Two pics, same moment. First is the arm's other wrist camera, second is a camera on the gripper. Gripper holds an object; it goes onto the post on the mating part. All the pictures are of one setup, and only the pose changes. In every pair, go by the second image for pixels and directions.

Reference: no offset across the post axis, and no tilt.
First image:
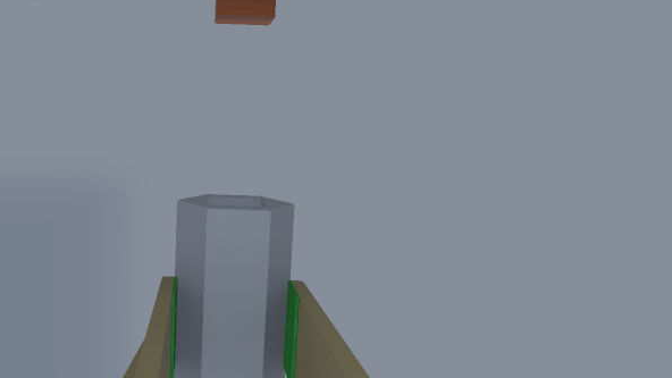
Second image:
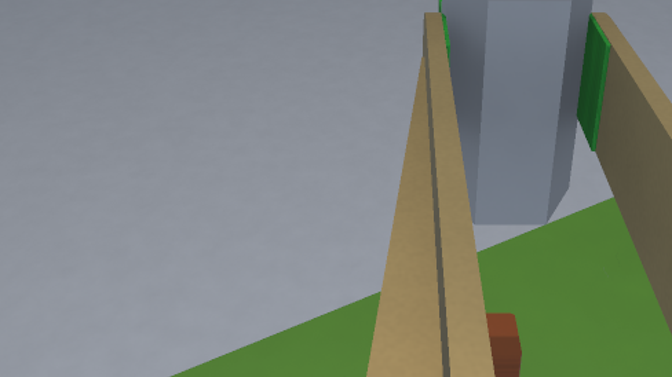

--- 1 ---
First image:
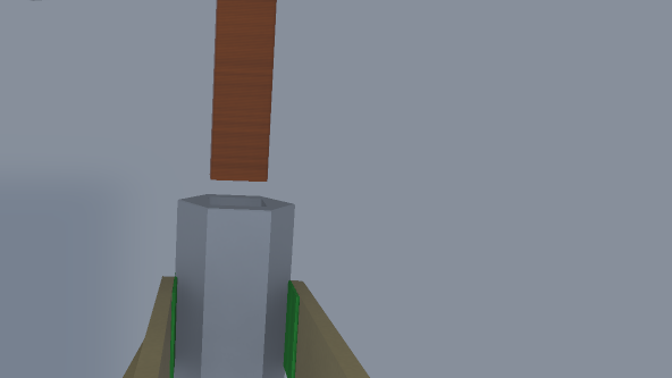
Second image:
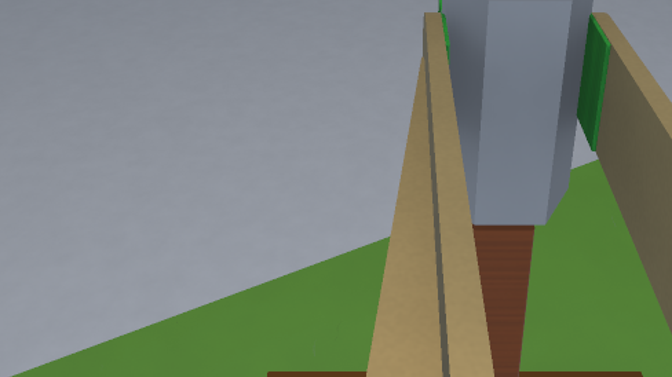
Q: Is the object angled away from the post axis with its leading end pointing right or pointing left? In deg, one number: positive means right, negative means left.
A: 0

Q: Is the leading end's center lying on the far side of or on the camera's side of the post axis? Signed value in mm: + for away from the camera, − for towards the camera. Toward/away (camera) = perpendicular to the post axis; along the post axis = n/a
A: 0.1
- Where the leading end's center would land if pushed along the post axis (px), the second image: (500, 210)

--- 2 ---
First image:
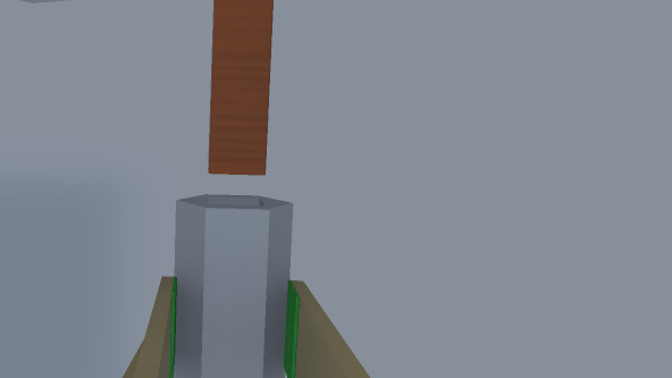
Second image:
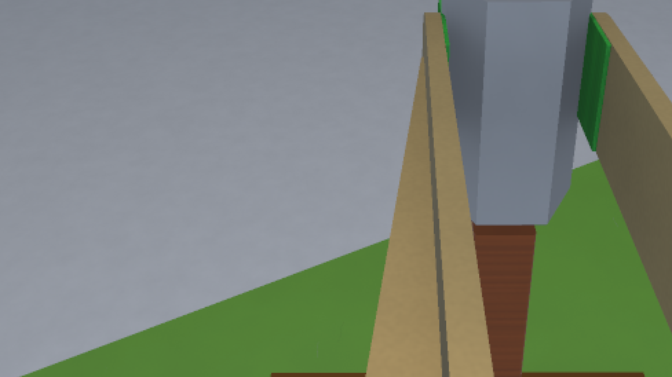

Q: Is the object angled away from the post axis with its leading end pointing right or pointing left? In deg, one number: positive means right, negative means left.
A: 0

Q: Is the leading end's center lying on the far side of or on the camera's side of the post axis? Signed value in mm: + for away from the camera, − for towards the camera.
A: 0.1
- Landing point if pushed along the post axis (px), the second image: (501, 215)

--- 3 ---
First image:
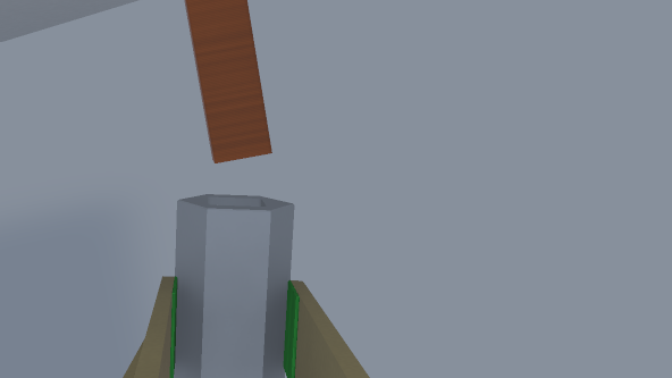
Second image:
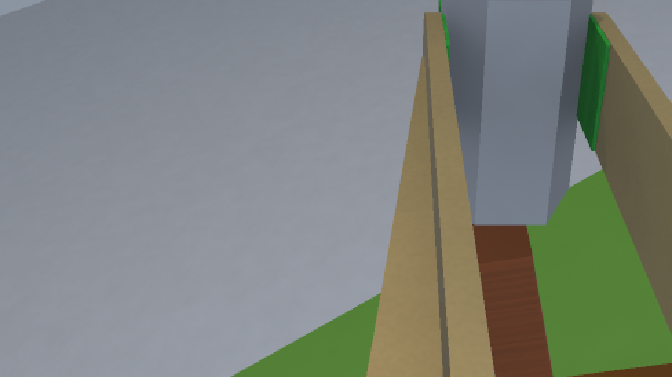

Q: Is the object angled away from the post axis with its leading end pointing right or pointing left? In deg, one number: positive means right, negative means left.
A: -12

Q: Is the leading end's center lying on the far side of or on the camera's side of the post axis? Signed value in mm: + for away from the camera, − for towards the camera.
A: 3.1
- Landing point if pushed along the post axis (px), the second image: (509, 228)

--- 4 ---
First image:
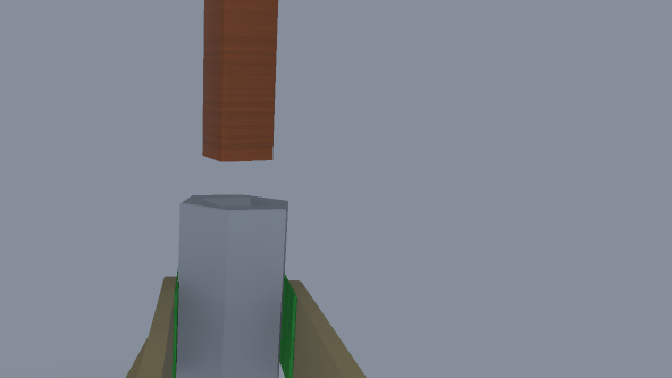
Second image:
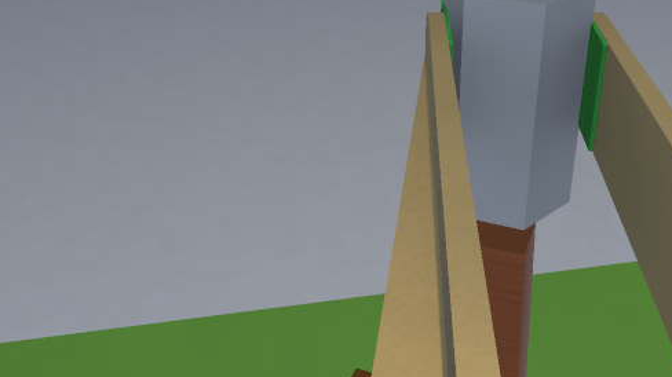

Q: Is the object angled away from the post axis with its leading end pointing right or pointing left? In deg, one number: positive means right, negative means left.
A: -2

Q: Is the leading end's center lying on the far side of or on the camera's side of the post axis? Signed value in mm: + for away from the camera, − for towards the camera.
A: 0.1
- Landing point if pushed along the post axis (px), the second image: (500, 230)

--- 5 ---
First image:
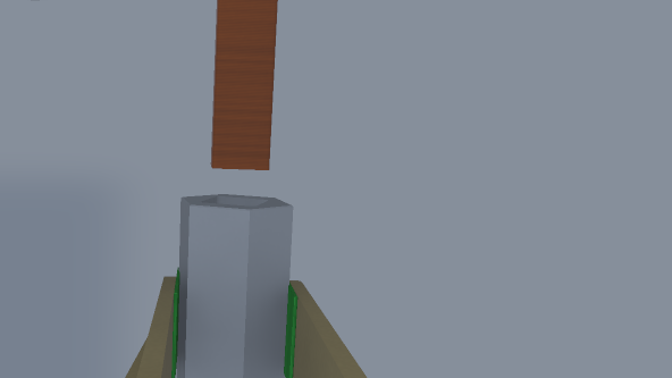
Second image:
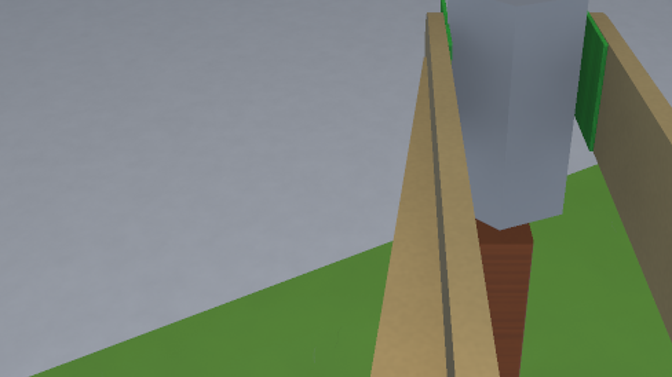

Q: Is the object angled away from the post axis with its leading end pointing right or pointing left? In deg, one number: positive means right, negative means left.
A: 0

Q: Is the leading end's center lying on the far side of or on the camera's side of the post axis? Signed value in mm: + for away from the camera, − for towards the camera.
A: 1.5
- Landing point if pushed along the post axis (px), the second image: (500, 219)
